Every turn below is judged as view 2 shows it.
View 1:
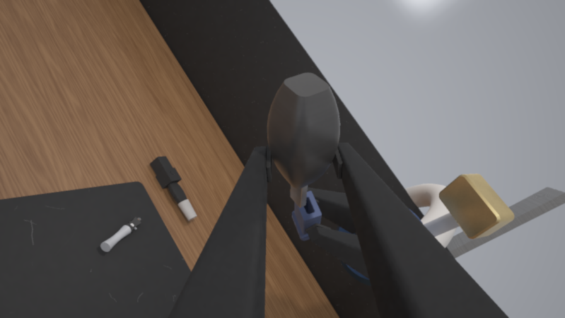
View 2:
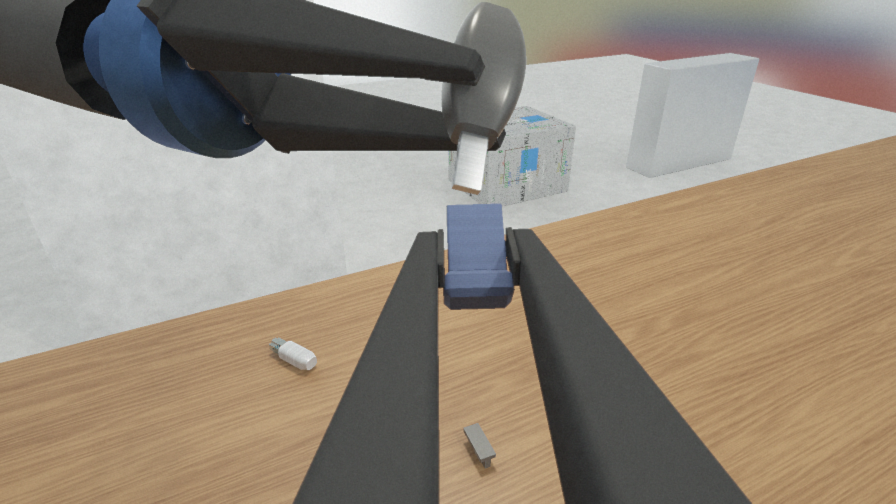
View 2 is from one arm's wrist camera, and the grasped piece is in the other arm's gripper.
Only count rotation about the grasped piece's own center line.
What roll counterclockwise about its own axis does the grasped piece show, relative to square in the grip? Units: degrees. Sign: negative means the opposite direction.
-30.9
